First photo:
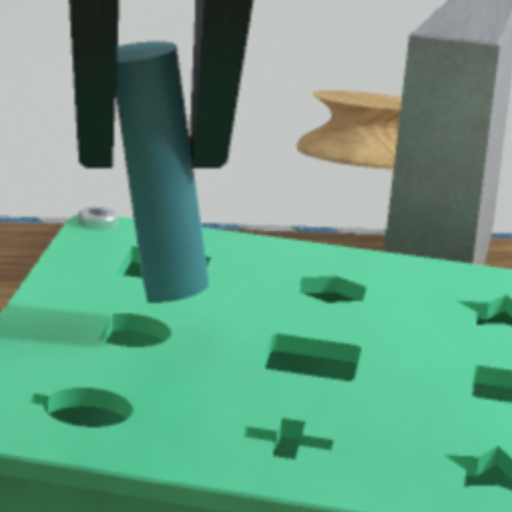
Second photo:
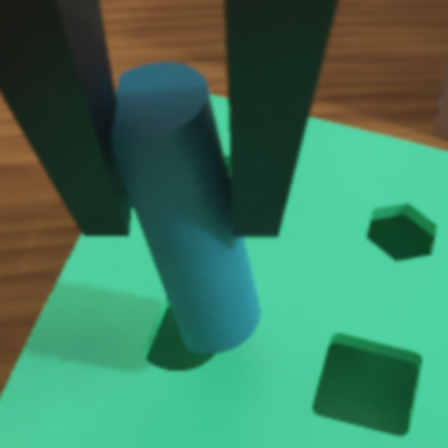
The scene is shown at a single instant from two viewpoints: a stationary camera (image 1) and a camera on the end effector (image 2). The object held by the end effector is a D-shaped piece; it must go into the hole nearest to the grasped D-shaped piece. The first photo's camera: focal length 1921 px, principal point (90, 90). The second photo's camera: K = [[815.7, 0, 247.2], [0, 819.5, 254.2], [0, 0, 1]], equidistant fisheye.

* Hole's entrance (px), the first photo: (129, 329)
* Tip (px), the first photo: (168, 288)
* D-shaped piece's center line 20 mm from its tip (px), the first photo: (150, 160)
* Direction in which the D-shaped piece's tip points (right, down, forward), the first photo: [0.14, 0.96, 0.22]
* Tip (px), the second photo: (214, 315)
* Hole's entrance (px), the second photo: (178, 332)
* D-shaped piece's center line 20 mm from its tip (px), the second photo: (182, 211)
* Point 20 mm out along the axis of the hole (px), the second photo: (174, 246)
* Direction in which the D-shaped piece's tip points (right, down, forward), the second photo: [0.16, 0.64, 0.75]
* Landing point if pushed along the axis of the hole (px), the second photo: (214, 345)
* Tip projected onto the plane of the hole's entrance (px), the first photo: (164, 336)
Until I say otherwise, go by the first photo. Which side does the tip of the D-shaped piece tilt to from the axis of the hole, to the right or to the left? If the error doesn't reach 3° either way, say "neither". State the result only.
Right
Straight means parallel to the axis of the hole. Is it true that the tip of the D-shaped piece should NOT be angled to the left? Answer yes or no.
no
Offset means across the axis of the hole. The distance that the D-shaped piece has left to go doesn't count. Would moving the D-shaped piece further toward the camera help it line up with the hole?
No
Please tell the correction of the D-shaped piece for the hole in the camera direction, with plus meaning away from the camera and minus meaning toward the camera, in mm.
+1 mm
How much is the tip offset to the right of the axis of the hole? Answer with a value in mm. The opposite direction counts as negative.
+5
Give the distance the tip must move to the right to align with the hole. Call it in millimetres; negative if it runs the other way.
-5
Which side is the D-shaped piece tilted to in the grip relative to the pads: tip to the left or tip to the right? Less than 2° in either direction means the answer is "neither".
Right
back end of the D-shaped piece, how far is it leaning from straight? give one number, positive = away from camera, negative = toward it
+3°
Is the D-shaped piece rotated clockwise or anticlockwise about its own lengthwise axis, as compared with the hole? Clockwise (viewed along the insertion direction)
Anticlockwise
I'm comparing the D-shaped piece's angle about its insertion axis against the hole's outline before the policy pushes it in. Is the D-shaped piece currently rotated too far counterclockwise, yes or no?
Yes.
